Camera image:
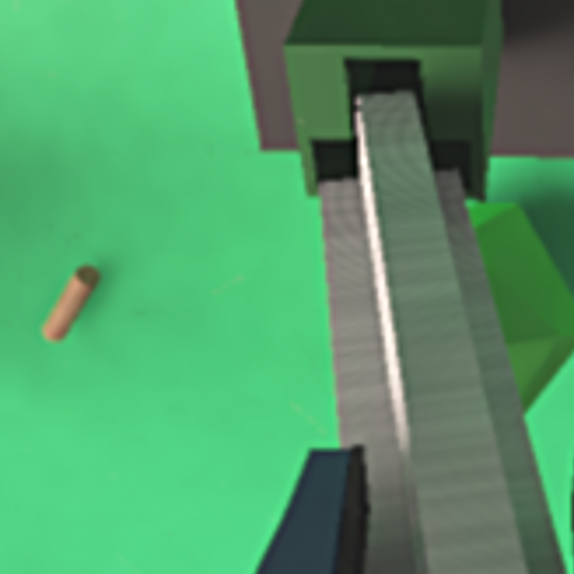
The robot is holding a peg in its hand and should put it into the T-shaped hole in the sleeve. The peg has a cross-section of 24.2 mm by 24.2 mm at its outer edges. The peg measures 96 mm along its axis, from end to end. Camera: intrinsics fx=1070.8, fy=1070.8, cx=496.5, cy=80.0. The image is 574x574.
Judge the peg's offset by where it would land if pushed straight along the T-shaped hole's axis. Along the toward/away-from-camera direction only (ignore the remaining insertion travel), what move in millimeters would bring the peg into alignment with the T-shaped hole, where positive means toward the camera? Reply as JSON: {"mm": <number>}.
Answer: {"mm": 3.8}
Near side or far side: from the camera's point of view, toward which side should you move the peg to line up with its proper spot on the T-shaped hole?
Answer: Near side
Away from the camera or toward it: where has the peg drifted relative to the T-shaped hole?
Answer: Away from it
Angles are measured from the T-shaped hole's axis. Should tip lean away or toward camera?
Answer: toward
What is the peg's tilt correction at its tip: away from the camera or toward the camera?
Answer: The tip needs 6.8° toward the camera.
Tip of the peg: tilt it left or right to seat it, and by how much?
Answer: Right by 12.9°
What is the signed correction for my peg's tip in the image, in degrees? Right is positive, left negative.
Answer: 12.9°
